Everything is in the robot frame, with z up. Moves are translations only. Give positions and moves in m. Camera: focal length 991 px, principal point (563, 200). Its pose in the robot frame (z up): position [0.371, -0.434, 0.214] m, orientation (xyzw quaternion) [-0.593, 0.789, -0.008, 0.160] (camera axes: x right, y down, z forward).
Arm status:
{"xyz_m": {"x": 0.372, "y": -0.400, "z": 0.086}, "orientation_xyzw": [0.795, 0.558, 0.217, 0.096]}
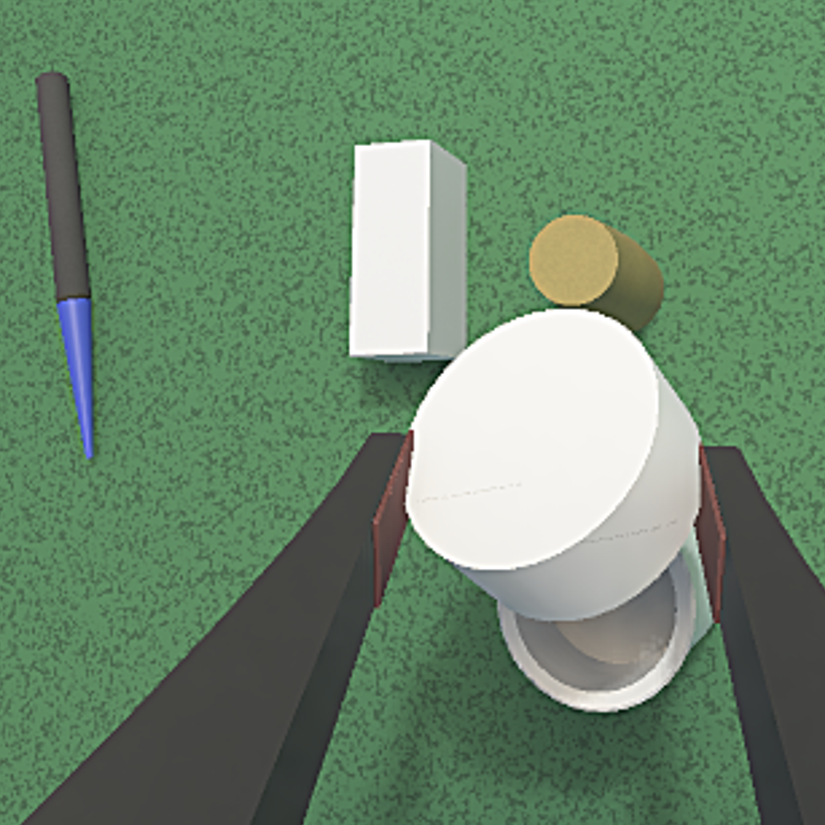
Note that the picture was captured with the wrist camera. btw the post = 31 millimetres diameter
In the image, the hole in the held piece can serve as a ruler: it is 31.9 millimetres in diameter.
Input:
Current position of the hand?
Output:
{"x": 0.372, "y": -0.400, "z": 0.086}

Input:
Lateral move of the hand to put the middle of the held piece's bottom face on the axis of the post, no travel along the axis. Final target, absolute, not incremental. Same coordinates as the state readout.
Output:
{"x": 0.355, "y": -0.392, "z": 0.086}

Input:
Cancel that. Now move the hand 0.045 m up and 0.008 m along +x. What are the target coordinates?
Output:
{"x": 0.380, "y": -0.400, "z": 0.131}

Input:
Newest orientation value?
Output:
[0.795, 0.558, 0.217, 0.096]
